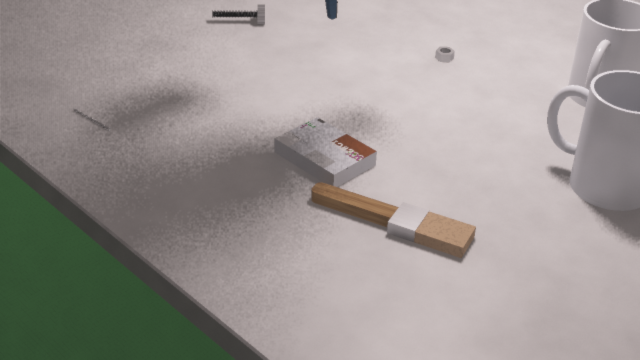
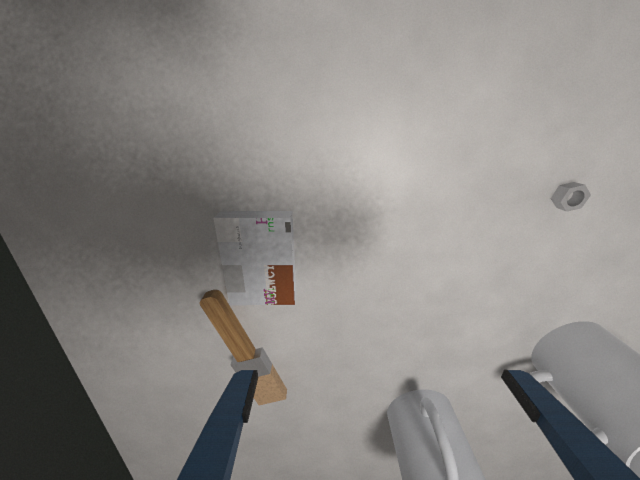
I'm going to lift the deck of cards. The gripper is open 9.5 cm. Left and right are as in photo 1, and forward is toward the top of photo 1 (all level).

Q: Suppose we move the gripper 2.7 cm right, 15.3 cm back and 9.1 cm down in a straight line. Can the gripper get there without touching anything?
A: Yes.
